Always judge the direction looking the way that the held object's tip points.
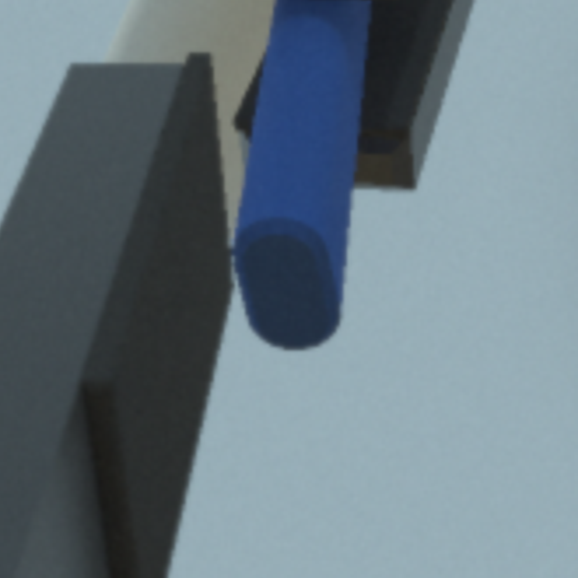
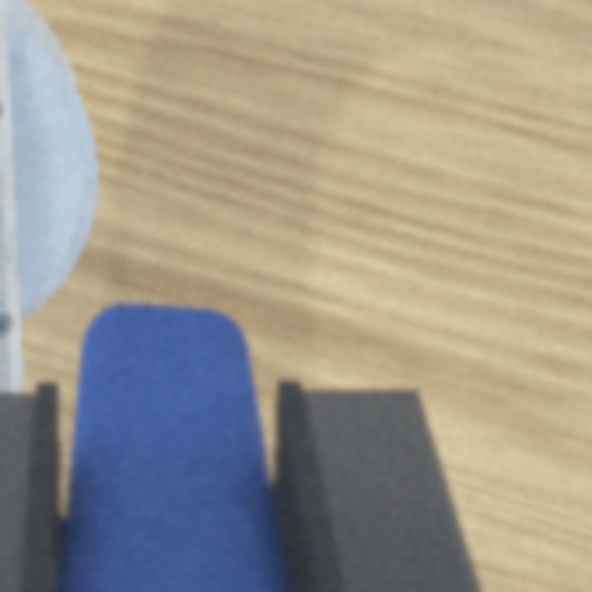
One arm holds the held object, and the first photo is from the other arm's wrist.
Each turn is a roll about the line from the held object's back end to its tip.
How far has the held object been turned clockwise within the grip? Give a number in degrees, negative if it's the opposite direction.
5
